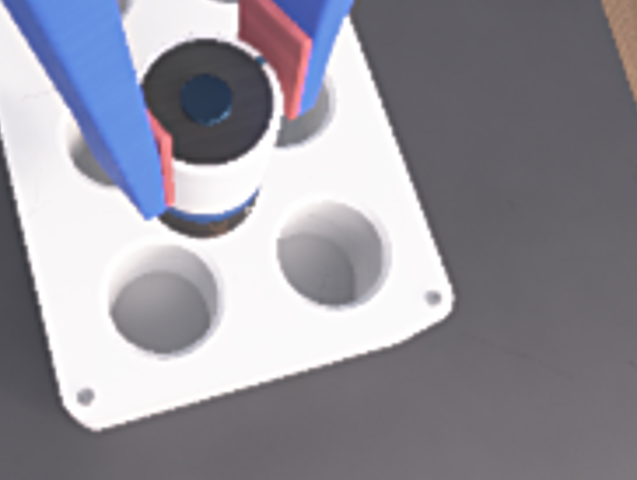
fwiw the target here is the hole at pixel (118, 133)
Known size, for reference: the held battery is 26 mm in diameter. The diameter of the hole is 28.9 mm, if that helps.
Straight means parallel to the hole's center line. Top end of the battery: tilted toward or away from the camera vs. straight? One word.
toward
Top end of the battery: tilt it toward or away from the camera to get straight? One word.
away
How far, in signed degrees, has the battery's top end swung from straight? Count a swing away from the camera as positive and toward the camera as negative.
-3°
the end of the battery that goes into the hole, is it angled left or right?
right
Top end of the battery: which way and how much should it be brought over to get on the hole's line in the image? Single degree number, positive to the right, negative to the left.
3°
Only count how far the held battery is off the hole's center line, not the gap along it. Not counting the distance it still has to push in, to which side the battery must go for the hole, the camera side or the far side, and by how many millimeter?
To the far side, 24 mm.
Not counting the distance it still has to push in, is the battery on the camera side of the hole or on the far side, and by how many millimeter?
On the camera side, 24 mm.
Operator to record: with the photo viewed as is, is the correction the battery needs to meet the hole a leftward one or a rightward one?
Leftward
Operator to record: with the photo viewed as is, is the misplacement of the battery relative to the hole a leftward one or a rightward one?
Rightward
